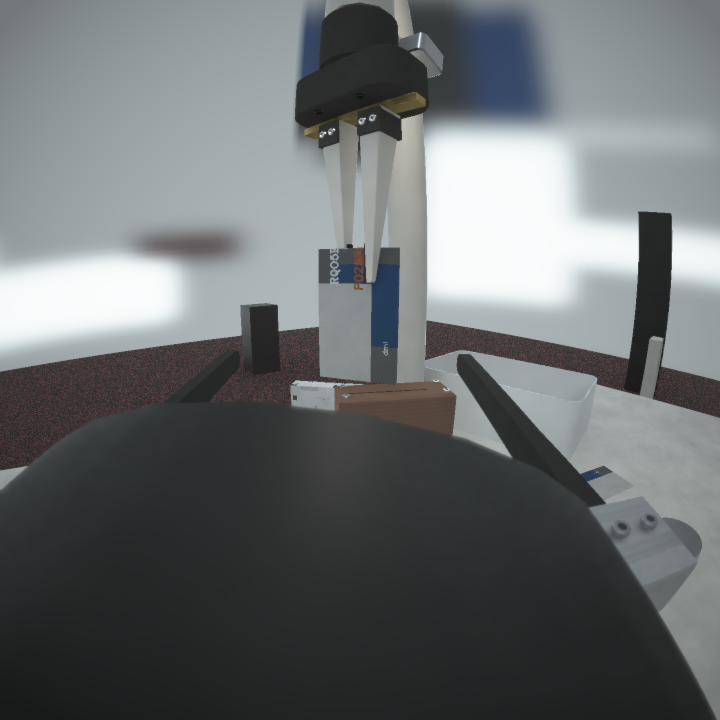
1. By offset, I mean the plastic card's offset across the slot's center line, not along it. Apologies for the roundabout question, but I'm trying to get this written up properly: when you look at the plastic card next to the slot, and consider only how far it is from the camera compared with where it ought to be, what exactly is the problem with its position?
It's too close to the camera

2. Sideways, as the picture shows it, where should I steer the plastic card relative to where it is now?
Further right

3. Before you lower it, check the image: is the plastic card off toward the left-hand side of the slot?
Yes
